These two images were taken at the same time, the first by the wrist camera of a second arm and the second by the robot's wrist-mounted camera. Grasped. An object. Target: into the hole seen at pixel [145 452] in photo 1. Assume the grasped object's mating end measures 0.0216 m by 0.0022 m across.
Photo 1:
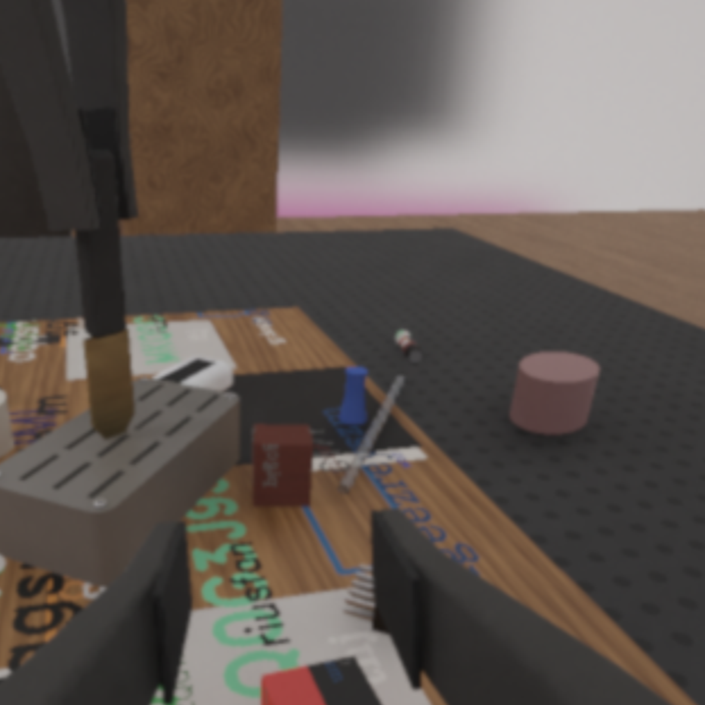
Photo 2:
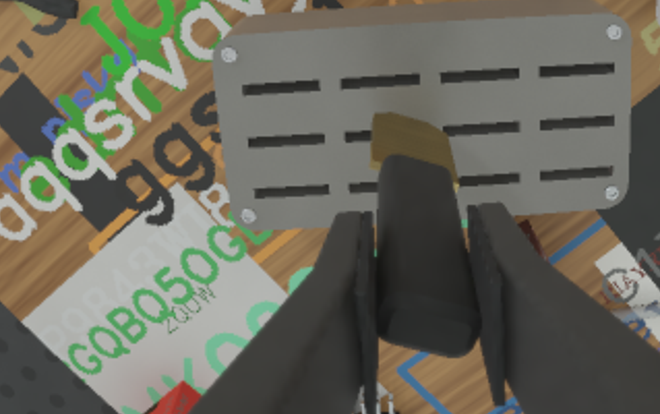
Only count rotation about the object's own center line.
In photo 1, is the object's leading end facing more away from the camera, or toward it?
Away

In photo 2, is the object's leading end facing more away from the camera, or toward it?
Away

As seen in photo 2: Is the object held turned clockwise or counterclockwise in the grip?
Clockwise

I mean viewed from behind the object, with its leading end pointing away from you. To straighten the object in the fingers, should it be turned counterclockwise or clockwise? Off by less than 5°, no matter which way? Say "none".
Counterclockwise
